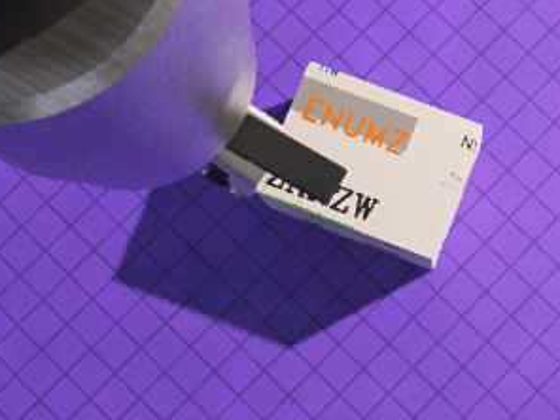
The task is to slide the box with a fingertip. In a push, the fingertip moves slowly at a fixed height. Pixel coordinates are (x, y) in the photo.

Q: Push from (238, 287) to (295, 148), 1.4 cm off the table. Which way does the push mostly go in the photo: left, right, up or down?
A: up

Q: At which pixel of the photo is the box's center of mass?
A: (373, 168)

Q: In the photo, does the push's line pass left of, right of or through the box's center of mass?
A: Left of it

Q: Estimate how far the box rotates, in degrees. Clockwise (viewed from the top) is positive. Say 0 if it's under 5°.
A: 33
